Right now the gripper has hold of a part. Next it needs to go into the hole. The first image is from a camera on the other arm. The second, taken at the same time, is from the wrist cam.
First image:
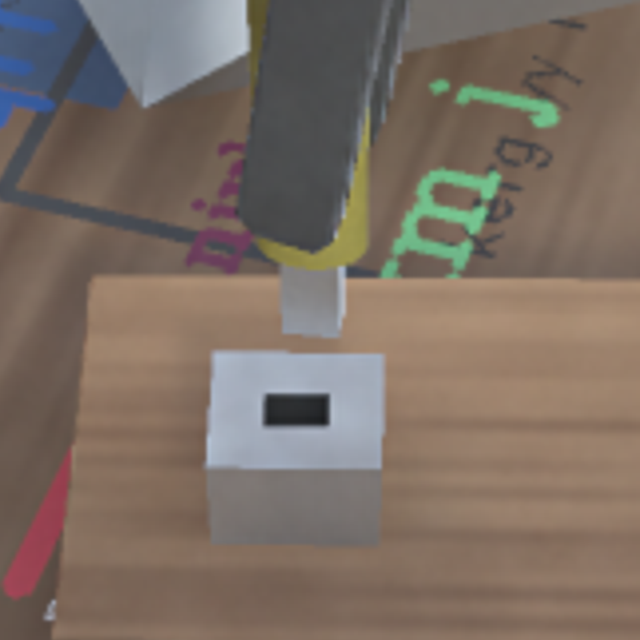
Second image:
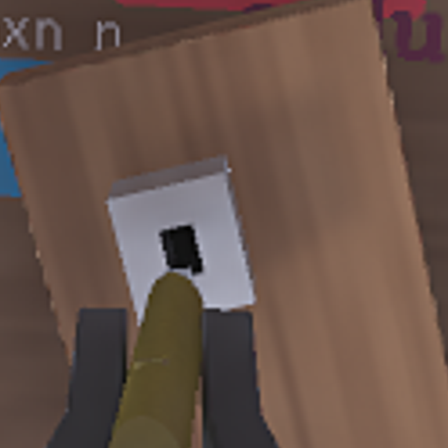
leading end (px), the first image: (312, 323)
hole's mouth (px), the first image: (296, 409)
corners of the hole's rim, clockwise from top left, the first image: (265, 394), (328, 394), (326, 425), (264, 424)
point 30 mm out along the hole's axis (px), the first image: (289, 61)
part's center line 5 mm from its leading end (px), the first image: (312, 269)
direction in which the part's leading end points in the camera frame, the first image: [0.05, 0.50, 0.87]
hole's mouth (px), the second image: (181, 252)
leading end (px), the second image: (180, 290)
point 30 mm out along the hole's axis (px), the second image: (167, 352)
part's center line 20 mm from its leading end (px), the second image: (167, 363)
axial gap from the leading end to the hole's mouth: 8.6 mm
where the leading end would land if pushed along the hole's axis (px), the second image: (184, 265)
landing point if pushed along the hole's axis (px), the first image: (313, 410)
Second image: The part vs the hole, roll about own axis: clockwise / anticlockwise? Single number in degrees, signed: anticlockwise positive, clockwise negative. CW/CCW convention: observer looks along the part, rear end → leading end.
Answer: -6
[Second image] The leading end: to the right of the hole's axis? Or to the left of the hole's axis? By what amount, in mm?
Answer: 0.2 mm right
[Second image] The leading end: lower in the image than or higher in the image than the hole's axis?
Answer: lower
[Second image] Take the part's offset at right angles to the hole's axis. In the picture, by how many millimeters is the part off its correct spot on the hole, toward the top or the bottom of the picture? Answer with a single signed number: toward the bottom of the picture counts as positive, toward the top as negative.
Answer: +1.2 mm
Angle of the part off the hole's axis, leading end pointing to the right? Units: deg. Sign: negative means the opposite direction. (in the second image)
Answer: 1
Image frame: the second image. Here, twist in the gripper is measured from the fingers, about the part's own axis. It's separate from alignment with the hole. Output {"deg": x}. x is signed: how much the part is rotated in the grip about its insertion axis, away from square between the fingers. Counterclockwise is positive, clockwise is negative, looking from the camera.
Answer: {"deg": 8}
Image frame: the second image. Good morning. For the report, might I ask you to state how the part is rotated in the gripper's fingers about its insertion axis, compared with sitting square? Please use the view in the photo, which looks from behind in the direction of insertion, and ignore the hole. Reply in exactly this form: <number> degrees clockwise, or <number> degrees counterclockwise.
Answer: 8 degrees counterclockwise
